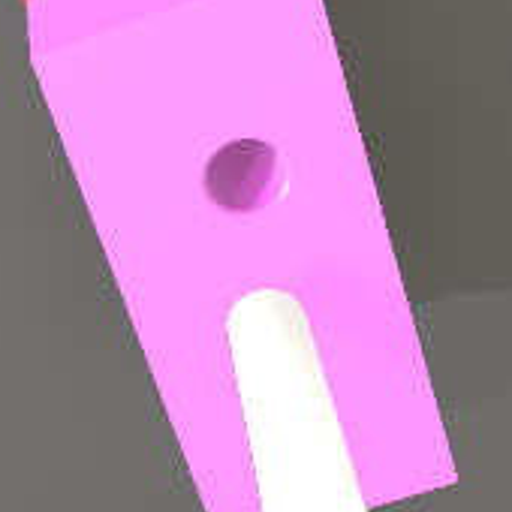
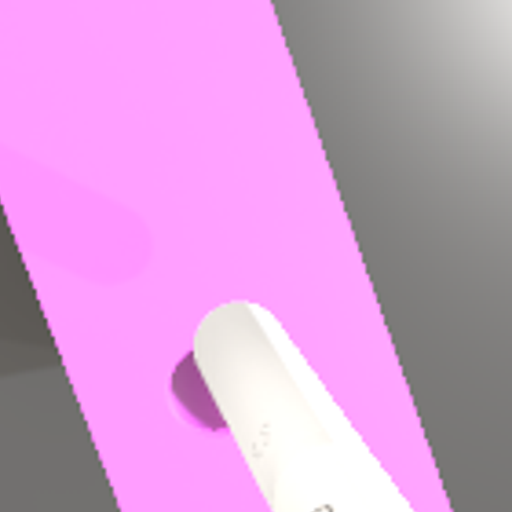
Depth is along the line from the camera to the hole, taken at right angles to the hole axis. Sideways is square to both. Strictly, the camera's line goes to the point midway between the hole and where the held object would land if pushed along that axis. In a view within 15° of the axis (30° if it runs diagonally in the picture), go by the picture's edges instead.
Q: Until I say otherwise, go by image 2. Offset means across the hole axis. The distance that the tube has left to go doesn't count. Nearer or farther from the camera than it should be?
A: nearer

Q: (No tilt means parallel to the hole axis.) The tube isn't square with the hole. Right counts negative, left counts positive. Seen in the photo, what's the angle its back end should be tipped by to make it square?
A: 3.3°
